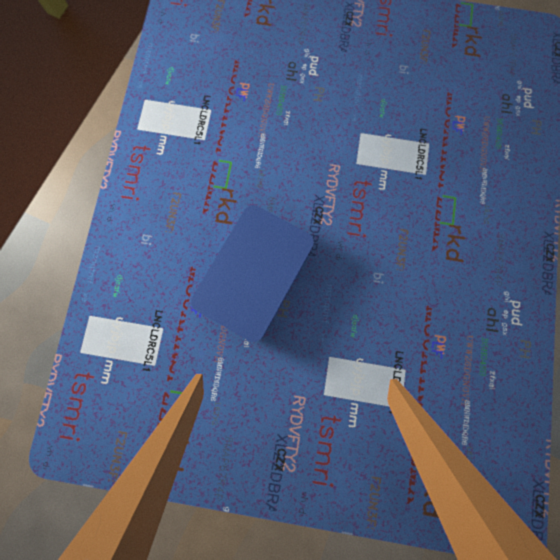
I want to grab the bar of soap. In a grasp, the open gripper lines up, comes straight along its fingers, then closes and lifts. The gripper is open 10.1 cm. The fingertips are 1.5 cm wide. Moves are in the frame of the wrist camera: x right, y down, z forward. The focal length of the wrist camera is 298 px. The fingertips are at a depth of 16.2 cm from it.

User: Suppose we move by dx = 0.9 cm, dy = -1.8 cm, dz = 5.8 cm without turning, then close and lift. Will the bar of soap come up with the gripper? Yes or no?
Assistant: No

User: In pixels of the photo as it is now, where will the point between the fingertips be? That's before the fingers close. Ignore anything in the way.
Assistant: [303, 334]

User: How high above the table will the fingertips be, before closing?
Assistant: 0.8 cm

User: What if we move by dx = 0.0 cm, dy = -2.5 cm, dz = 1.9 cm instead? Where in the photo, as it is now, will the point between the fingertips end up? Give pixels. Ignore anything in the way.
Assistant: [294, 333]

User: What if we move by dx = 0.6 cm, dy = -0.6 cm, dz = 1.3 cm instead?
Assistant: [304, 368]

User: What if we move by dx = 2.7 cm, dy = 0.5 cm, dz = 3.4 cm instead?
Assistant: [333, 375]

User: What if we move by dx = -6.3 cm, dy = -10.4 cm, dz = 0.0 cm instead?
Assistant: [180, 195]

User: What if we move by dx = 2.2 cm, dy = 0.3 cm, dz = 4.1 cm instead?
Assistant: [324, 369]

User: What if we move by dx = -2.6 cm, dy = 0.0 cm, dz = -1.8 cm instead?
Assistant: [245, 399]

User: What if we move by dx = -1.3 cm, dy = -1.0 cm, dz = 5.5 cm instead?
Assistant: [274, 346]

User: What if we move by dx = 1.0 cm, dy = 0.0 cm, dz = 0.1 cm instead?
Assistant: [314, 386]
